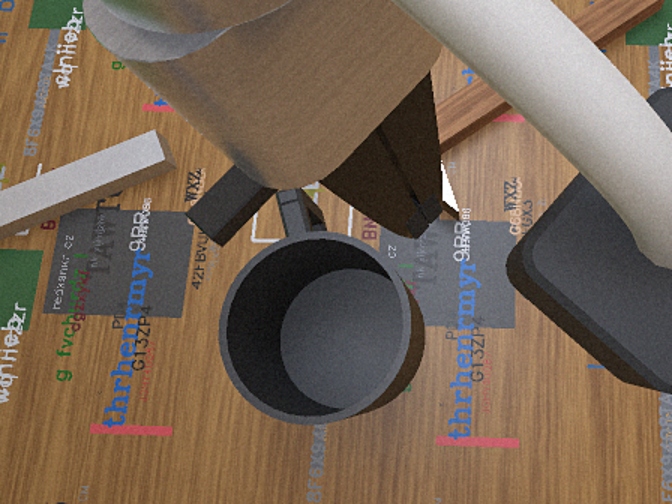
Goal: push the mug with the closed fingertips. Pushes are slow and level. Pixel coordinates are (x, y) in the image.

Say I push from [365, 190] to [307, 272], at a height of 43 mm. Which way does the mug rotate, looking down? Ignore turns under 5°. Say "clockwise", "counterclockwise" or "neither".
counterclockwise
